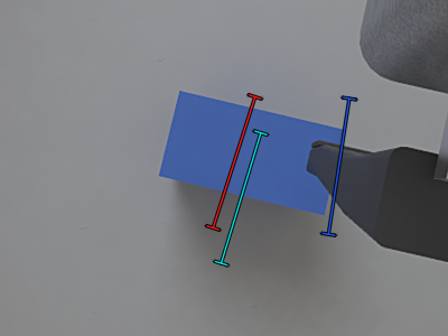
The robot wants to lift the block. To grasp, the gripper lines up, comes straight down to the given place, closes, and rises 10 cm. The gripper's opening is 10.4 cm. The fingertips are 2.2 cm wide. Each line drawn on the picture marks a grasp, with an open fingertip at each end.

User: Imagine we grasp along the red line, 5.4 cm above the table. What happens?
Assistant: It's held firmly, and lifts cleanly.
